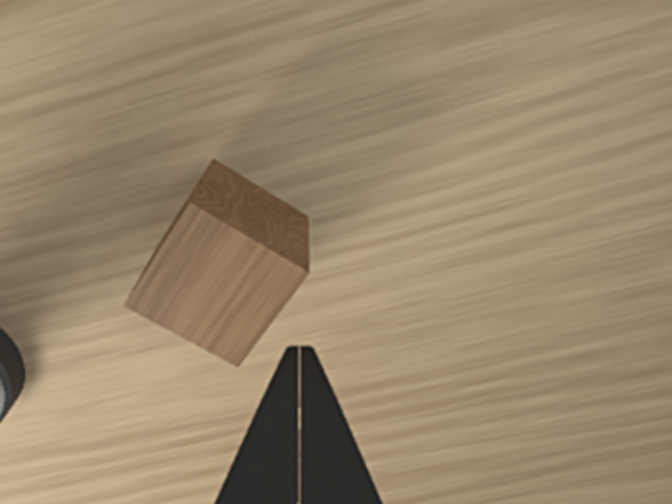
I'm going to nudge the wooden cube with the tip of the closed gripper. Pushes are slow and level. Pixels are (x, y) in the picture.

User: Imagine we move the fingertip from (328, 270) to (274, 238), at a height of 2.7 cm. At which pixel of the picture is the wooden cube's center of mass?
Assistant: (224, 256)

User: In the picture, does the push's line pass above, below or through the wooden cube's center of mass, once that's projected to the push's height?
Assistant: Above it

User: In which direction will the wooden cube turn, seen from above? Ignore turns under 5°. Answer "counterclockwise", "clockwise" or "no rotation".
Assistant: counterclockwise
